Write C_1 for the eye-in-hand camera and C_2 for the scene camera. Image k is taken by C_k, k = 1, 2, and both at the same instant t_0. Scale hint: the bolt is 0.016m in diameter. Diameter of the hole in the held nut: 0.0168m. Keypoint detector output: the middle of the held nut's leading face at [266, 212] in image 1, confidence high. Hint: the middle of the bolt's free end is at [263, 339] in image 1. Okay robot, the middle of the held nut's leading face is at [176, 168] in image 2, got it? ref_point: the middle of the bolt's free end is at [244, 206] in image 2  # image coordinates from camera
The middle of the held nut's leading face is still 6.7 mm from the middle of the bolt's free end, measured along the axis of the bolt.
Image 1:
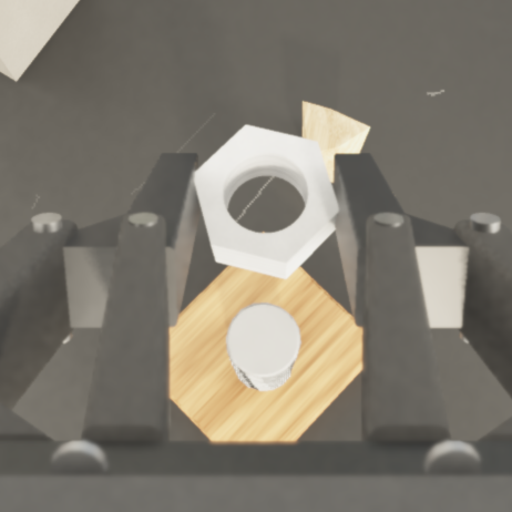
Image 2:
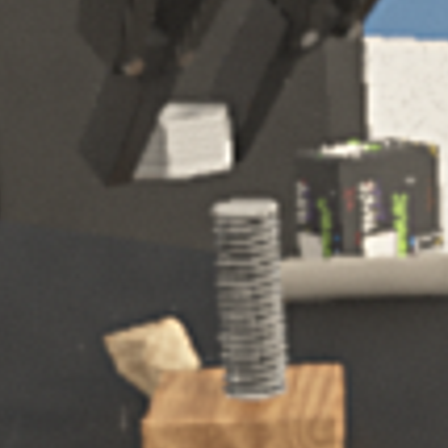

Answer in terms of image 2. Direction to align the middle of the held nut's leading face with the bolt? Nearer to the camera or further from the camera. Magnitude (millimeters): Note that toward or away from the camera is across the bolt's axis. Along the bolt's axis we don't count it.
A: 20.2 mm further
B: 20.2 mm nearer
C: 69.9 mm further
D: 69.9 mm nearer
B

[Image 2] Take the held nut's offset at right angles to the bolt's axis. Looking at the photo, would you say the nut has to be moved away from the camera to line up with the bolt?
No

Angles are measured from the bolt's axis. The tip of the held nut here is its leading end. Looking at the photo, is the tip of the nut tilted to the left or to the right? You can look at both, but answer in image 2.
To the right.

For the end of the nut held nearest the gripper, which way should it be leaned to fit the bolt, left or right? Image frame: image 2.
right
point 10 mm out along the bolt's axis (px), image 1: [263, 333]
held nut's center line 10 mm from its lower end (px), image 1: [265, 198]
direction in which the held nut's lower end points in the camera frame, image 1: [0.02, 0.32, 0.95]
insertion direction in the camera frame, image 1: [0.00, 0.30, 0.95]
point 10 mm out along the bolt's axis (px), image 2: [242, 165]
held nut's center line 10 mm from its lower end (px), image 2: [172, 128]
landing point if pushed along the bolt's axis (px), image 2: [178, 195]
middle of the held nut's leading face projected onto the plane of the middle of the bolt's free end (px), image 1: [266, 221]

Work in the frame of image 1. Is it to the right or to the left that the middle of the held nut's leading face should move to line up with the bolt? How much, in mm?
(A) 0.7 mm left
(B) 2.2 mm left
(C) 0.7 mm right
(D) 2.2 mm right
A

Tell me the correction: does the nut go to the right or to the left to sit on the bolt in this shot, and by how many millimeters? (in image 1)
To the left, 0.7 millimeters

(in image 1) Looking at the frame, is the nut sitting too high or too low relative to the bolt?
Too high

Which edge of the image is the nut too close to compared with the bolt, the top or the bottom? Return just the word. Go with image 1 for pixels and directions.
top
